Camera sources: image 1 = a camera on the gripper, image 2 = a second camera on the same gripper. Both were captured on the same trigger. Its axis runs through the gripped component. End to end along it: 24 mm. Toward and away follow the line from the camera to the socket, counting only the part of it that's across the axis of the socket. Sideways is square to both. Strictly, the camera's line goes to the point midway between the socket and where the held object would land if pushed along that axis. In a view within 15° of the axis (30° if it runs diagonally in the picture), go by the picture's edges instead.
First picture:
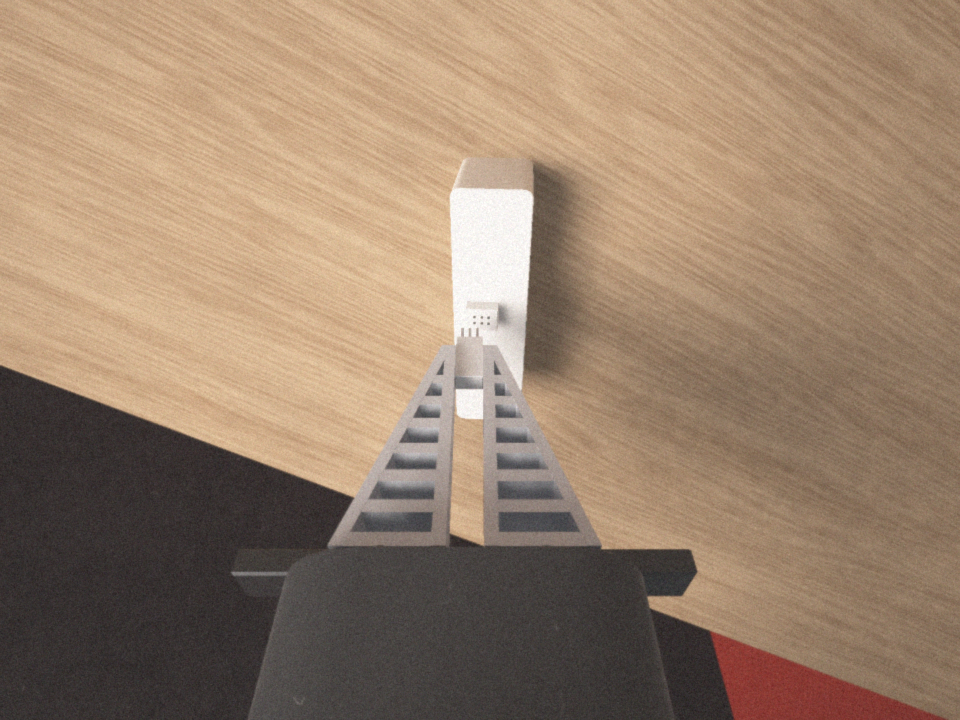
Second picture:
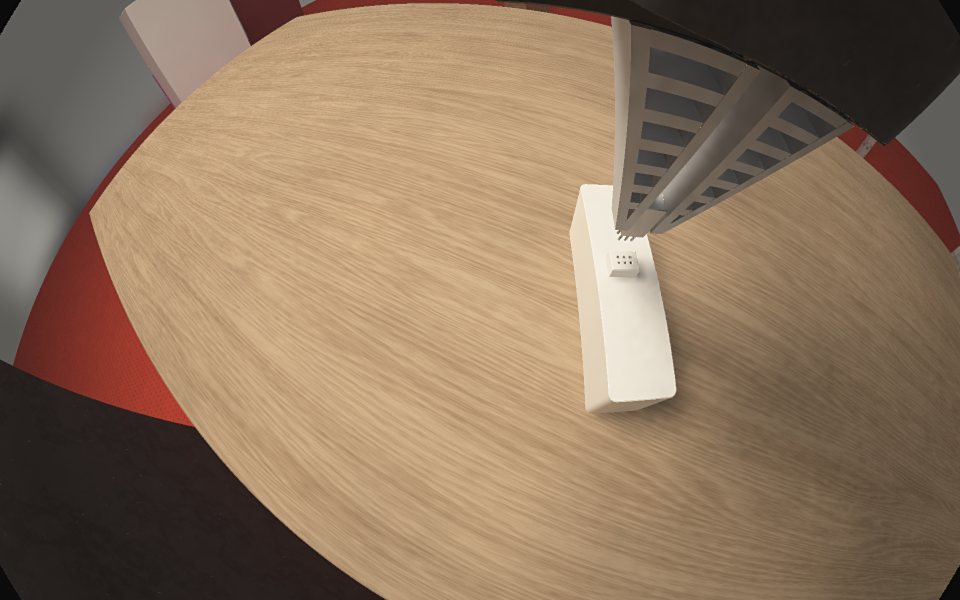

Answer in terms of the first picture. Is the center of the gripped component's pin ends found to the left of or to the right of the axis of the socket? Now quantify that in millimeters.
left, 3.5 mm
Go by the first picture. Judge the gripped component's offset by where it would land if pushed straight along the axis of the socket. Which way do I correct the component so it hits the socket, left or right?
right
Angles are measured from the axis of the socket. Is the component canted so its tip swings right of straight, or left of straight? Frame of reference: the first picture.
Left
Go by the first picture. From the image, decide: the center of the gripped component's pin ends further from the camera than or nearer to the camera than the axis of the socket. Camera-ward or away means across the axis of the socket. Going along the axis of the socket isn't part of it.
nearer
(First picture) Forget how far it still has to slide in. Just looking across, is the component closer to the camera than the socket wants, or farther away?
closer
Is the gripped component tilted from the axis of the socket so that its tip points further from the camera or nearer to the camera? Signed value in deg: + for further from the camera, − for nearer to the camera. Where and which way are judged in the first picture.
-8
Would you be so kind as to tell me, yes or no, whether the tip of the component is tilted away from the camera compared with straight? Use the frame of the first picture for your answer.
No
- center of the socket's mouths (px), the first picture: [481, 320]
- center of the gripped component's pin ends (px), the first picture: [470, 331]
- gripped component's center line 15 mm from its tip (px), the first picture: [469, 362]
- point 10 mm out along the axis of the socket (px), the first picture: [479, 335]
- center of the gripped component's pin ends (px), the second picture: [624, 236]
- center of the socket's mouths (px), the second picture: [624, 259]
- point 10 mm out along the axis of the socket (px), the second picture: [632, 245]
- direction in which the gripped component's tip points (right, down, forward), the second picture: [-0.01, 0.29, 0.96]
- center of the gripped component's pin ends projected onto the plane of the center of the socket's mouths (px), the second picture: [616, 253]
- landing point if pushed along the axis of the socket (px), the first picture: [473, 313]
